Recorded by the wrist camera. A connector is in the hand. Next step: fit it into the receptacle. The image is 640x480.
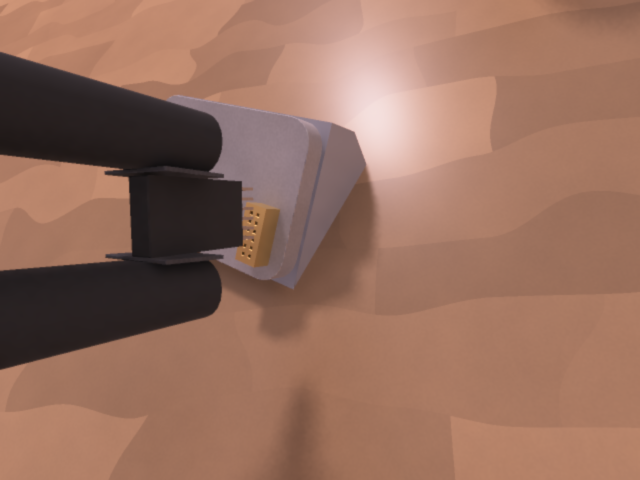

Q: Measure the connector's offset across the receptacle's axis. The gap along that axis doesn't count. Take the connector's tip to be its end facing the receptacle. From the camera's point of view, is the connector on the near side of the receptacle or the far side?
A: The near side.
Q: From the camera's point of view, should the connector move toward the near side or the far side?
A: Toward the far side.
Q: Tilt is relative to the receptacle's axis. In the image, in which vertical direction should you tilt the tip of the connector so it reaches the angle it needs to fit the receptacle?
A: Down
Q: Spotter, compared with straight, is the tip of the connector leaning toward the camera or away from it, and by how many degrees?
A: Away from the camera, 2°
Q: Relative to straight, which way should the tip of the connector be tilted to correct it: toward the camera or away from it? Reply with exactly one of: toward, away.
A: toward
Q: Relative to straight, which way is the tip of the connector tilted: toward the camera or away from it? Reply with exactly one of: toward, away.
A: away
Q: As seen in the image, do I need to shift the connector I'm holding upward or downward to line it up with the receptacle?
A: downward
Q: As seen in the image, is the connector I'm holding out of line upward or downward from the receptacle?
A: upward
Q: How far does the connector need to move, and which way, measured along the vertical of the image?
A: 6.0 mm toward the bottom
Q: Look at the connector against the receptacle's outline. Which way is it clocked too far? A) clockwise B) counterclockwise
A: B
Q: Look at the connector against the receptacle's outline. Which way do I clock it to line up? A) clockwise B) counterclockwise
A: A
